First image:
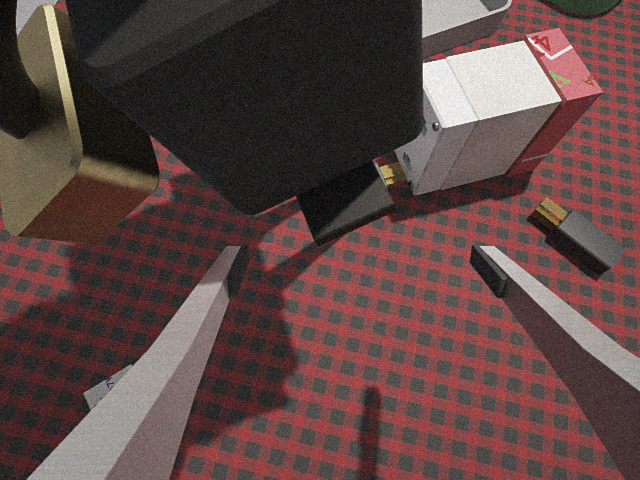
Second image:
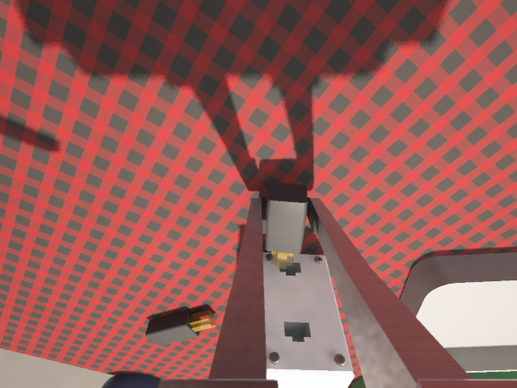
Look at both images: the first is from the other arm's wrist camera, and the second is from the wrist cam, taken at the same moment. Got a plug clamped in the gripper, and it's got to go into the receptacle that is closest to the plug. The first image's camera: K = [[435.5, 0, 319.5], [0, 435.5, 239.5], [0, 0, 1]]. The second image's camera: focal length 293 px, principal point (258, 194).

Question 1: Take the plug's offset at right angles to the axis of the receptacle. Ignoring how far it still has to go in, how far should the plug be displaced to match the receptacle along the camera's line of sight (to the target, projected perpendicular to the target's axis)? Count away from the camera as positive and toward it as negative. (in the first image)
+1.9 mm
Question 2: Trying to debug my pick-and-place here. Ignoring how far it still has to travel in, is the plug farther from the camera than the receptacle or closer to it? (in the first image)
Closer
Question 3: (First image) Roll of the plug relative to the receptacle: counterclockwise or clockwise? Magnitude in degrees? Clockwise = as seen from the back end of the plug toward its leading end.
Clockwise, 6.8°
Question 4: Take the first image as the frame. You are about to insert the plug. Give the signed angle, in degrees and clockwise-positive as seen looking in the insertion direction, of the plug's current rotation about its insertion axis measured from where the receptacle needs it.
+6.8°
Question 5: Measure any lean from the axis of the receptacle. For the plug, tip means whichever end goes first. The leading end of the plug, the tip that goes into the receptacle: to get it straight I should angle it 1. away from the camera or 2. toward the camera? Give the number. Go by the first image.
2
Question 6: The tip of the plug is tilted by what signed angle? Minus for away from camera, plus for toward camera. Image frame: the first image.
-6.2°
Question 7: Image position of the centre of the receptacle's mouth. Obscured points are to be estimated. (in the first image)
(407, 162)
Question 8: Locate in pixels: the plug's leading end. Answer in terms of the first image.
(402, 172)
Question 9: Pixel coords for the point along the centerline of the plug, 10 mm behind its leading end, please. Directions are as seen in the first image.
(387, 176)
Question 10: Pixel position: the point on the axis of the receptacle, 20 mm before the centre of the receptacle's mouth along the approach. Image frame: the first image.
(375, 170)
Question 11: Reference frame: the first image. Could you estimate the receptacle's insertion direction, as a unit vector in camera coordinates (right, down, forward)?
[0.96, -0.25, 0.13]
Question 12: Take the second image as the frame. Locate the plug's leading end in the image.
(281, 260)
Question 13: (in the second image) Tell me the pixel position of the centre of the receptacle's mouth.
(290, 267)
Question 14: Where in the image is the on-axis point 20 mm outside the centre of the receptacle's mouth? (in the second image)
(295, 242)
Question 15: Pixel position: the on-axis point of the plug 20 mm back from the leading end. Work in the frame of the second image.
(284, 236)
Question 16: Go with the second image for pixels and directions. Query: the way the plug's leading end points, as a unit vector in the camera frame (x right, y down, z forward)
[0.00, 0.75, 0.66]
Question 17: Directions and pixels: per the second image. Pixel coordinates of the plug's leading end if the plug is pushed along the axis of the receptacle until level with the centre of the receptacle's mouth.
(280, 265)
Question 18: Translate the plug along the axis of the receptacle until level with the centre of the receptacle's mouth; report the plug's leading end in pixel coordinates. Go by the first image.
(410, 170)
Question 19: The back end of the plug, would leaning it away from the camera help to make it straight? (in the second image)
Yes
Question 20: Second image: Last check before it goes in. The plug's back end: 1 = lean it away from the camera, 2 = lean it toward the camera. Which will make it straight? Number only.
1
